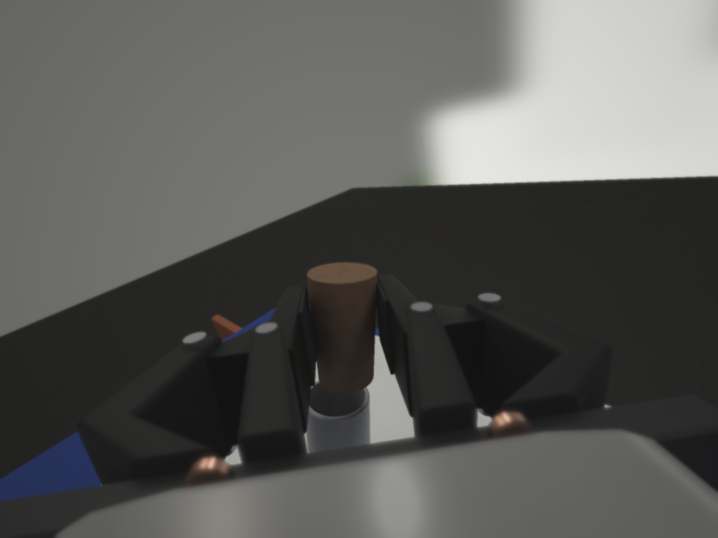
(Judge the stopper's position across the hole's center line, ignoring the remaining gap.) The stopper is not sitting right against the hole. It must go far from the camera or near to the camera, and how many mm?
Far from the camera, by 4.9 mm.
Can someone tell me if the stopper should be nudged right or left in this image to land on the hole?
It should be nudged left.
